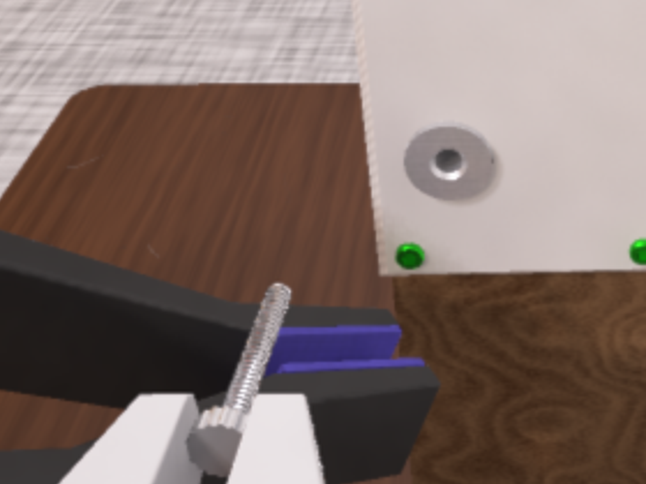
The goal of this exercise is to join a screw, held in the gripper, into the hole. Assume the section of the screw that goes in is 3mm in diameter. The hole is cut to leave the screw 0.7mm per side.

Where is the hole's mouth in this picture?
(448,164)

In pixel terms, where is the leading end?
(279,292)

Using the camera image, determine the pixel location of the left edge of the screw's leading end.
(267,290)

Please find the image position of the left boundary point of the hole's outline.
(434,161)

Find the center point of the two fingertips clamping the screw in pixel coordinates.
(232,417)

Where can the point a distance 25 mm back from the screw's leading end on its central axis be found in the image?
(223,444)

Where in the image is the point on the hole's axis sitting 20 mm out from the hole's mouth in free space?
(438,242)

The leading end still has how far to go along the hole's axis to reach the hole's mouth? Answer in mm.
43.3 mm

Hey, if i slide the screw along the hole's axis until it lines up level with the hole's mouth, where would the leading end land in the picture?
(333,106)

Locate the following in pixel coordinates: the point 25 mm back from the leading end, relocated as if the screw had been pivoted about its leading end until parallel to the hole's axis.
(233,450)

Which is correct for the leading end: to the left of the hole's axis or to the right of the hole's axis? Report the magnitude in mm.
left, 18.7 mm

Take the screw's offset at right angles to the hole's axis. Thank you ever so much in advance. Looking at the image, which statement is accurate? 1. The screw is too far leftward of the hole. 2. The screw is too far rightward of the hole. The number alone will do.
1

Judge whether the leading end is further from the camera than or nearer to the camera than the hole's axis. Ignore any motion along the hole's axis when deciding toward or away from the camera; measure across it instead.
nearer

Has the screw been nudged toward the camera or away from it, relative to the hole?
Toward it

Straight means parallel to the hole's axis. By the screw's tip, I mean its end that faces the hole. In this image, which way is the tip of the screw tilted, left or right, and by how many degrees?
Right, 2.6 degrees

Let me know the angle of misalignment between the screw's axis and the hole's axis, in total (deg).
2.9°
